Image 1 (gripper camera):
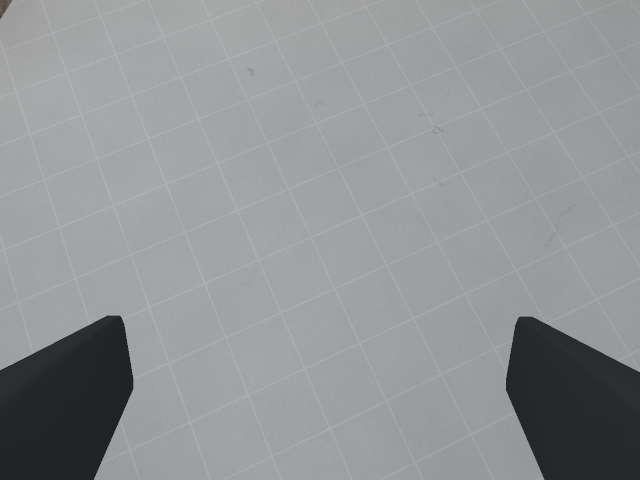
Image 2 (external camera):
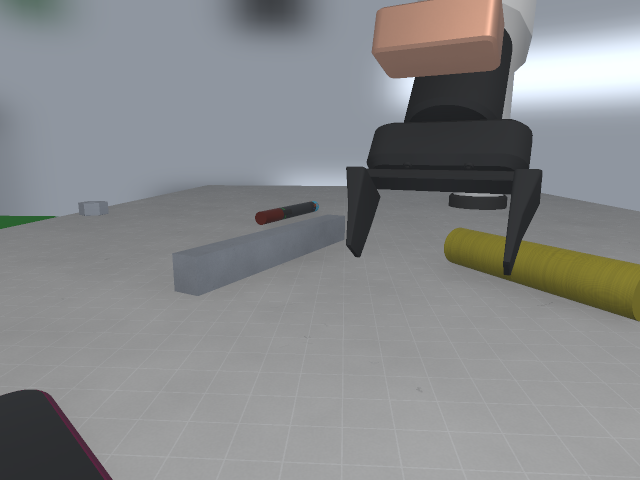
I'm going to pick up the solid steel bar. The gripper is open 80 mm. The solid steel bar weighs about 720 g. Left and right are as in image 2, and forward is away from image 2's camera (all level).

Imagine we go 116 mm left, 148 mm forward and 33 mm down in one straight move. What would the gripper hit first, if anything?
The solid steel bar
